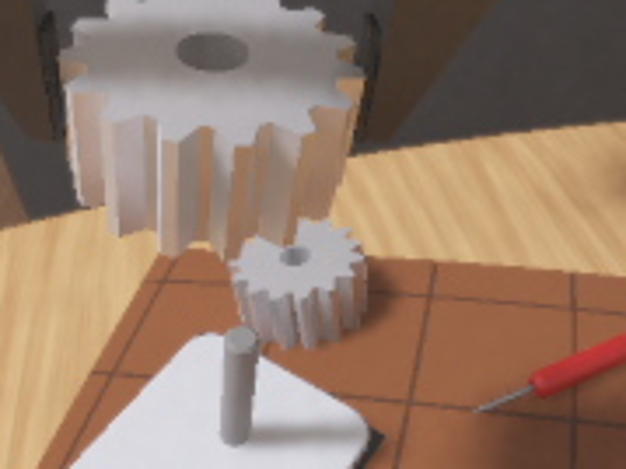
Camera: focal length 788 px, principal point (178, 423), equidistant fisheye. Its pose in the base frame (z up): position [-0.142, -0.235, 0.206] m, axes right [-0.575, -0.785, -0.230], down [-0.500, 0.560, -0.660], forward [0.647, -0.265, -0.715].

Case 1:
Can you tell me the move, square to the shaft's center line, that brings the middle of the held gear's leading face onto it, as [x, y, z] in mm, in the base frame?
[2.7, -14.3, -0.3]
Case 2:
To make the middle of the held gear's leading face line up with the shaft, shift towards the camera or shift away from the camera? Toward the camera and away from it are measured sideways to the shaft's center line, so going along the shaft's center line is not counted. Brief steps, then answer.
Leading end at (206, 161), shaft at (242, 337)
Gap along the axis ≈ 62.9 mm
Pushed straight on, it lands at (203, 372)
Its miss has a component of 37.0 px towards the camera
Scale that way ≈ 3.23 px/mm
Offset = 37.0 / 3.23 = 11.5 mm
=> away
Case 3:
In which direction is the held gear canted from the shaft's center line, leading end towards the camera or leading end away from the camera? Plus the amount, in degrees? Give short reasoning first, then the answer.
If it were straight, the held gear would be seen about 52° from end-on
It's seen about 49° from end-on
Its rear end leans 52 - 49 = 3° towards the camera, so its leading end points away from the camera
=> away, 3 degrees
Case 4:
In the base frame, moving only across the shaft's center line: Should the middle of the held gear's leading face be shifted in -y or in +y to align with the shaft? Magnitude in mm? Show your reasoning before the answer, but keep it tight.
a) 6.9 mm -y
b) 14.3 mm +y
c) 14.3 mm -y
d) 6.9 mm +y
Move right ≈ 8.9 mm, along [-0.63, -0.74, -0.23]
Move away from the camera ≈ 11.5 mm, along [0.73, -0.67, 0.15]
y: 8.9 × -0.74 + 11.5 × -0.67 = -14.3 mm
=> c
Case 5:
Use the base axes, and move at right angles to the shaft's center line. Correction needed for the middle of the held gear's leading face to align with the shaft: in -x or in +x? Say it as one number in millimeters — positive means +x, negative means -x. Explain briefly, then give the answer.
Move right ≈ 8.9 mm, along [-0.63, -0.74, -0.23]
Move away from the camera ≈ 11.5 mm, along [0.73, -0.67, 0.15]
x: 8.9 × -0.63 + 11.5 × 0.73 = 2.8 mm
=> 2.8
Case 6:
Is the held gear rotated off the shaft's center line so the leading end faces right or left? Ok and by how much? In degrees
left, 2 degrees
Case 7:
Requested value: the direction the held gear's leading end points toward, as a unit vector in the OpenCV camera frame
[-0.02, 0.51, 0.86]
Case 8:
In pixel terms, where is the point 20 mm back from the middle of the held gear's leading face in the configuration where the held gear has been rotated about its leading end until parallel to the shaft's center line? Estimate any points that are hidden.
(207, 66)
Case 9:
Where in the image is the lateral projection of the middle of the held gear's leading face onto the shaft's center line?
(256, 127)
